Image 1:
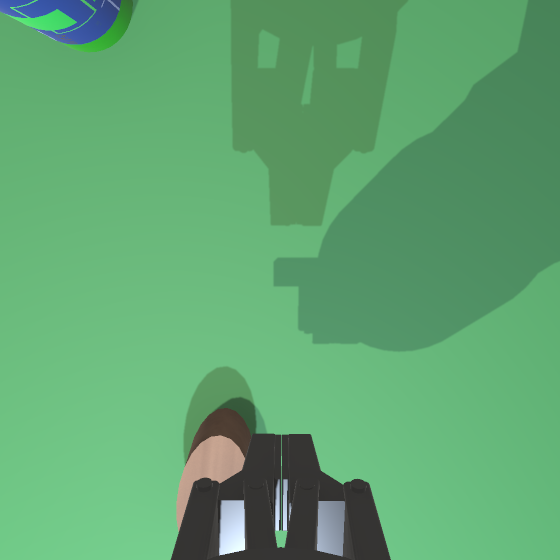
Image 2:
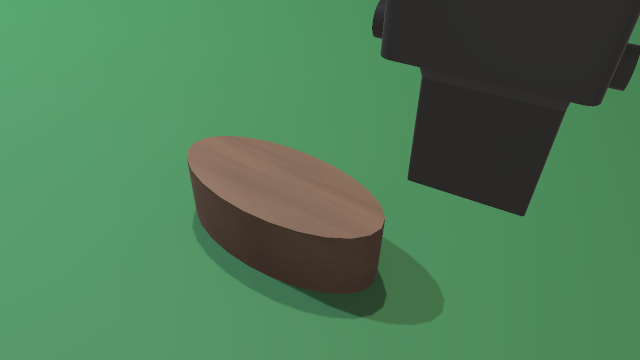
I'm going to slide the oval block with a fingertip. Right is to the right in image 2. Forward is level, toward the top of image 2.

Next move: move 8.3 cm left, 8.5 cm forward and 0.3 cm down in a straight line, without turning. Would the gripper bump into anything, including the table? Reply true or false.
false
